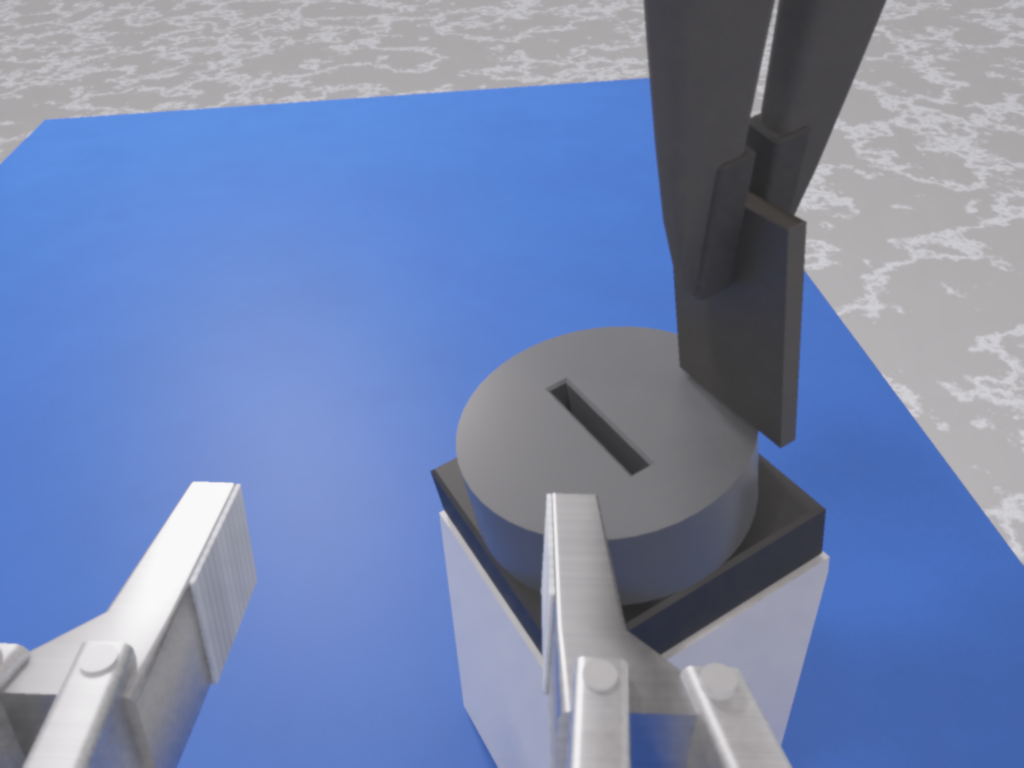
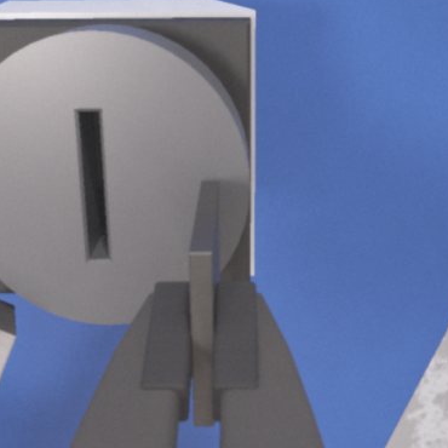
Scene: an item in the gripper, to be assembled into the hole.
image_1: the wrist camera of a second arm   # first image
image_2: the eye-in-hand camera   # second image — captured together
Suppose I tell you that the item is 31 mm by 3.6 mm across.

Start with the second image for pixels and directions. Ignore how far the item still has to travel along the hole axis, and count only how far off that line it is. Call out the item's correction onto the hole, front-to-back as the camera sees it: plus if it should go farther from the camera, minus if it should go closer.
-4.2 mm

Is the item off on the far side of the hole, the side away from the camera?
Yes

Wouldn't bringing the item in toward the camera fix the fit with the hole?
Yes

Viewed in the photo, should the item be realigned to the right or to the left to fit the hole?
Left

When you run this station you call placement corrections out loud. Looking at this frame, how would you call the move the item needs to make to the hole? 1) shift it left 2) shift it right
1

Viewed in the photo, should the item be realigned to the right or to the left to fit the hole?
Left
